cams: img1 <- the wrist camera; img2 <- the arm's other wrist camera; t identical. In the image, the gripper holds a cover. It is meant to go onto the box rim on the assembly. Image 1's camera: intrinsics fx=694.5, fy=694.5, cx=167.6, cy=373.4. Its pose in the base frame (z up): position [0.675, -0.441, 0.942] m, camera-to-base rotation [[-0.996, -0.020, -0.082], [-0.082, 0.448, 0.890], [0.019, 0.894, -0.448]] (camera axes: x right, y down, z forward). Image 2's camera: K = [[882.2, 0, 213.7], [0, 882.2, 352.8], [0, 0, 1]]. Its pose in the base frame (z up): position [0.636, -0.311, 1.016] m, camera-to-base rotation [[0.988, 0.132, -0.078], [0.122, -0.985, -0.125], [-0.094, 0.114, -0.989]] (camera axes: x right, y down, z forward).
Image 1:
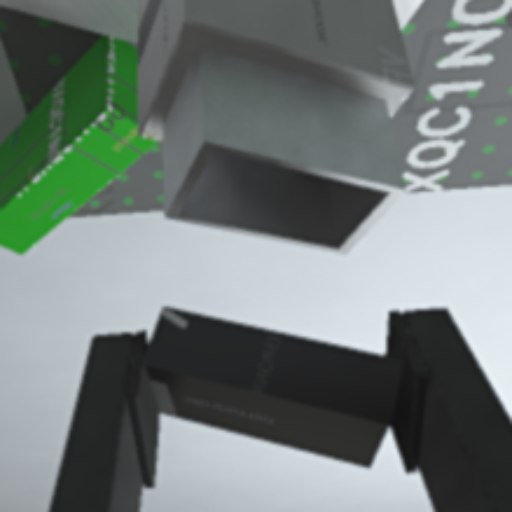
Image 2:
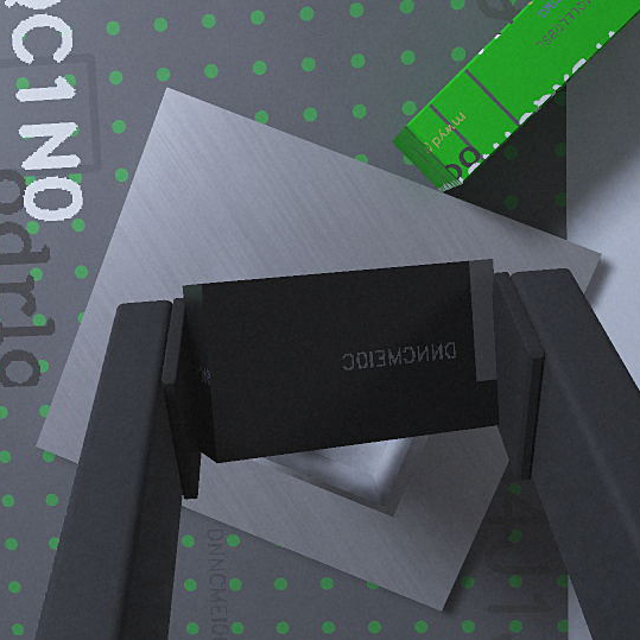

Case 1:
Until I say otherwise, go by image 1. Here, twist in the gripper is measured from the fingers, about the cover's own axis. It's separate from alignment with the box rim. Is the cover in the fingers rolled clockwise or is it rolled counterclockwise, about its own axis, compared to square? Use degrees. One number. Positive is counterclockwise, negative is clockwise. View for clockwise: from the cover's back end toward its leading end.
0
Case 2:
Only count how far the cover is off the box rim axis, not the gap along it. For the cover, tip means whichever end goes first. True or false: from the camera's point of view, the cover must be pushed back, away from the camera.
False
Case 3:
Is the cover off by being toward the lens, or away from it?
Away from the lens, 15.7 mm.
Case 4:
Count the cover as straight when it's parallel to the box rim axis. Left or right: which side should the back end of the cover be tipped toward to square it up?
Right
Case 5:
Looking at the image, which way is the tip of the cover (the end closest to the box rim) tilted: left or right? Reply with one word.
right
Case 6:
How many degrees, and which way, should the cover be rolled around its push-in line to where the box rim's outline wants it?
26° clockwise.
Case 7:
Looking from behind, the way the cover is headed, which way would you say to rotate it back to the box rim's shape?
Clockwise.
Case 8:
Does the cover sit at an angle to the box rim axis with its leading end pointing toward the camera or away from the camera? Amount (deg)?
0°
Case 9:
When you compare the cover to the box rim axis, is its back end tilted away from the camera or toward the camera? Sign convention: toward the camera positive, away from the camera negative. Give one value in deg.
0
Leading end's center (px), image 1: (277, 360)
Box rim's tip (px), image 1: (282, 204)
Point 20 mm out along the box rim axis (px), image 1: (293, 295)
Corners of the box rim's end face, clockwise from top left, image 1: (203, 141), (406, 190), (345, 255), (164, 218)
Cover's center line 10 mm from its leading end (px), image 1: (264, 406)
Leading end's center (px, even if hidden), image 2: (326, 352)
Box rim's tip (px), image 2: (313, 425)
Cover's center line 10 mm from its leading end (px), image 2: (352, 356)
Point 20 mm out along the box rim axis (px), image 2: (315, 450)
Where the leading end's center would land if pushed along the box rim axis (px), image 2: (322, 337)
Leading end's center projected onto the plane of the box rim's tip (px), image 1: (267, 256)
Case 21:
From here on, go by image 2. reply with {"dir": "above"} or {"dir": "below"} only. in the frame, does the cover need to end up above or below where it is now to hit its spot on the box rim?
{"dir": "below"}
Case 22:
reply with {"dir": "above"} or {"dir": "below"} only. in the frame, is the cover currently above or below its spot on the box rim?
{"dir": "above"}
